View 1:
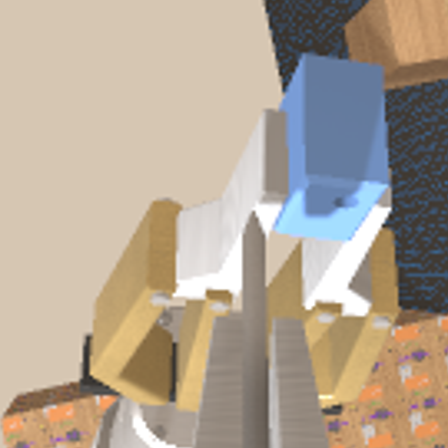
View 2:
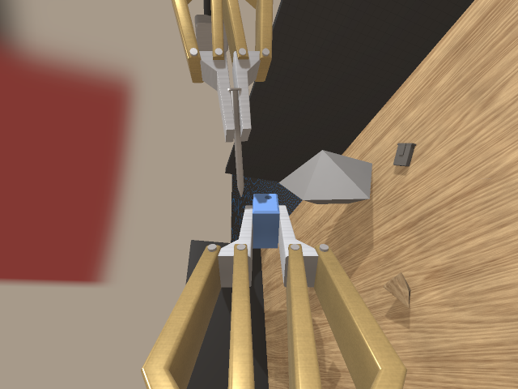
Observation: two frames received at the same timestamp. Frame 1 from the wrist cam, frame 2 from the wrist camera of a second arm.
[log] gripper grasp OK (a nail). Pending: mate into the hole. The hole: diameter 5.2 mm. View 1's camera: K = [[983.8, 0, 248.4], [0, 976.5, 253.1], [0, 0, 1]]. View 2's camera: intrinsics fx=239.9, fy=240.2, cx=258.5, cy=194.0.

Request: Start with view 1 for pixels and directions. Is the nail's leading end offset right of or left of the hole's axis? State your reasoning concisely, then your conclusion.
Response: Leading end at [253, 211], hole at [346, 202]
Gap along the axis ≈ 2.8 mm
Pushed straight in, it lands at [253, 199]
Its miss has a component of 93.2 px left
Scale that way ≈ 4.84 px/mm
Offset = 93.2 / 4.84 = 19.3 mm
=> left
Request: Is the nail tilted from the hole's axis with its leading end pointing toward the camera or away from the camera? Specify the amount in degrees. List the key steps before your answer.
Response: If it were straight, the nail would be seen about 61° from end-on
It's seen about 43° from end-on
Its tail end leans 61 - 43 = 18° toward the camera, so its leading end points away from the camera
=> away, 18°
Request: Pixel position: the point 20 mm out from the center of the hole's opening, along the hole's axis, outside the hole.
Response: [349, 289]
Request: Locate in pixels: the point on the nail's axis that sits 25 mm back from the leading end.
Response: [254, 301]
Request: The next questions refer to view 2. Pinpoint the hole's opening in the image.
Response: [268, 197]
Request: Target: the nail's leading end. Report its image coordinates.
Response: [241, 196]
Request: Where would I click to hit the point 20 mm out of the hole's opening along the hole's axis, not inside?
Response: [268, 171]
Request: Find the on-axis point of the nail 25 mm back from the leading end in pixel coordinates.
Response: [239, 160]
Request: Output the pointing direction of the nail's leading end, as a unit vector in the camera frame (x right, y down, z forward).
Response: [0.05, 0.97, 0.22]
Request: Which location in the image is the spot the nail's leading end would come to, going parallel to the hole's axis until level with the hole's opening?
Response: [241, 200]
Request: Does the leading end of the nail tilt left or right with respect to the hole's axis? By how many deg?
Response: right, 2°
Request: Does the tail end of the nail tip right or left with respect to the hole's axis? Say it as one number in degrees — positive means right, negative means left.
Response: -2
